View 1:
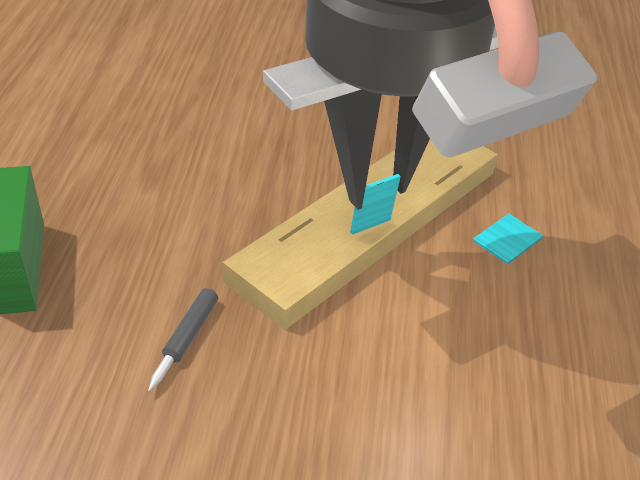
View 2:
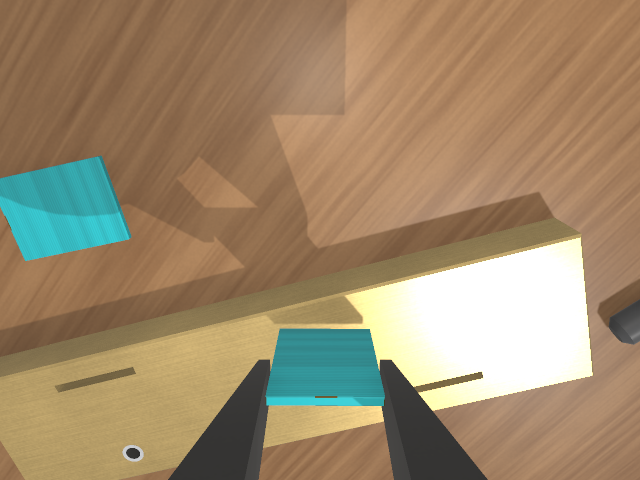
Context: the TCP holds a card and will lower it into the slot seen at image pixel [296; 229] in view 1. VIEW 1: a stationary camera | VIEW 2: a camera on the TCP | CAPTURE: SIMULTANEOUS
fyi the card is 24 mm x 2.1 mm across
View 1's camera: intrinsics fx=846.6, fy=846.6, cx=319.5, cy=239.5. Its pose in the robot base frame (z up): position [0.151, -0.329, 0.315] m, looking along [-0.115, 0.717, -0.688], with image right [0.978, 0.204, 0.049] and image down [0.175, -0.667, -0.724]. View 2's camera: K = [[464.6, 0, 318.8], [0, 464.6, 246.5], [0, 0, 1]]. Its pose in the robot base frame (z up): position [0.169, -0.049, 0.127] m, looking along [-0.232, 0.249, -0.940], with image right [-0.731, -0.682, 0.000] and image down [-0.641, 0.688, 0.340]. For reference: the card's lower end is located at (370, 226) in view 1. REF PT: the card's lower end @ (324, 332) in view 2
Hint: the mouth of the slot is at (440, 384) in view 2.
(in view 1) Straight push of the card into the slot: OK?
Not yet. Swing the card's rear end 3.1 degrees left and 3.6 degrees away from the camera, pivoting on its leading end. Twist it 15.3 degrees counterclockwise, as seen from its rear end. Move the card 38.3 mm left and 3.7 mm toward the camera. Then guide it straight in.

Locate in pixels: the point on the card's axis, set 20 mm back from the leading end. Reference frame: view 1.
(376, 199)

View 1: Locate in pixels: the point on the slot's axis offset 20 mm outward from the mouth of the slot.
(297, 200)

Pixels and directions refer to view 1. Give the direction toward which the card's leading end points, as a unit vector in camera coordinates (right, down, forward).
[-0.10, 0.67, 0.73]

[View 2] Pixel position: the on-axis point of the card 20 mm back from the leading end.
(325, 370)

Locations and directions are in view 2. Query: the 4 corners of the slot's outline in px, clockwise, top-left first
(398, 390), (482, 371), (483, 378), (400, 396)

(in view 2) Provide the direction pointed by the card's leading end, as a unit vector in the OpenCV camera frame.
[0.01, -0.26, 0.97]

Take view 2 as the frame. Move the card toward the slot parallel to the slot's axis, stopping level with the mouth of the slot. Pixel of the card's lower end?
(324, 326)

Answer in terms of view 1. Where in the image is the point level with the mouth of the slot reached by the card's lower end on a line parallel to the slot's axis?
(369, 230)
